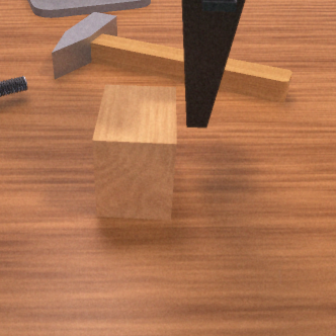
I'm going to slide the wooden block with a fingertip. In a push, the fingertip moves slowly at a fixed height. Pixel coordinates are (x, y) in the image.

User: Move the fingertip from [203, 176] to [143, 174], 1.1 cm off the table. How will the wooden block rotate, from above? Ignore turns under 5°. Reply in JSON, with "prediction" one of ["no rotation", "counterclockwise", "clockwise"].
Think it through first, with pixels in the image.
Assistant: In the image, it goes mostly left.
The center of mass is at [137, 150]. Projected to the push's height, it's at [136, 174].
The push's line passes through the center of mass.
Pushing left, through the center of mass, slides it with almost no turn.
Answer: {"prediction": "no rotation"}
